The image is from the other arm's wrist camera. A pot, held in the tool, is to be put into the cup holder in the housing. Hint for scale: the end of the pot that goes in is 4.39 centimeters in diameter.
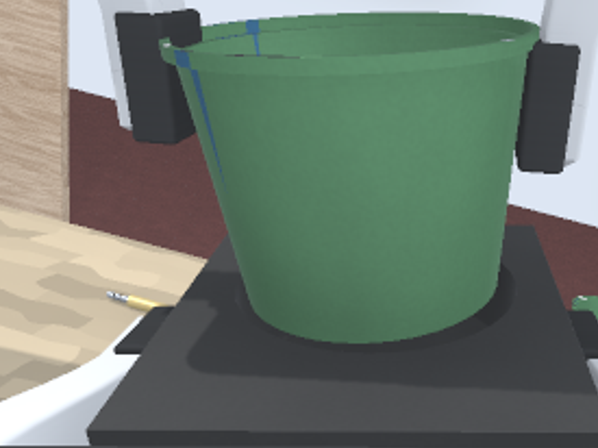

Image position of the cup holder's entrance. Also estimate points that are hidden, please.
[378, 281]
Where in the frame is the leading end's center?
[374, 279]
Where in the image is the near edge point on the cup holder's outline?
[381, 352]
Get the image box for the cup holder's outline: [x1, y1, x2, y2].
[236, 231, 516, 352]
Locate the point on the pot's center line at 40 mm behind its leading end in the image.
[355, 40]
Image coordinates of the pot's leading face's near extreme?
[376, 342]
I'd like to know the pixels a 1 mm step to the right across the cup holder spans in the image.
5.3
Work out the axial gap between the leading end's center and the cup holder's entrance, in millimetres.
3 mm
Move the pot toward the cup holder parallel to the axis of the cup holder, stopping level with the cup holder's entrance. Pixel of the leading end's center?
[375, 296]
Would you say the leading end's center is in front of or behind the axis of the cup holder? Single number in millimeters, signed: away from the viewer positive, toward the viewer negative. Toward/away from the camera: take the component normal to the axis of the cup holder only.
-6
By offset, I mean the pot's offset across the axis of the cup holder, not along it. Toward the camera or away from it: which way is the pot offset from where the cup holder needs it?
Toward
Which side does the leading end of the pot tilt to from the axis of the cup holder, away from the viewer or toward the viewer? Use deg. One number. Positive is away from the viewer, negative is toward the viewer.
1
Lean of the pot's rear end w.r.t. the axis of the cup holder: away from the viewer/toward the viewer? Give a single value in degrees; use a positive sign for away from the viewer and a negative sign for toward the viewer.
-1
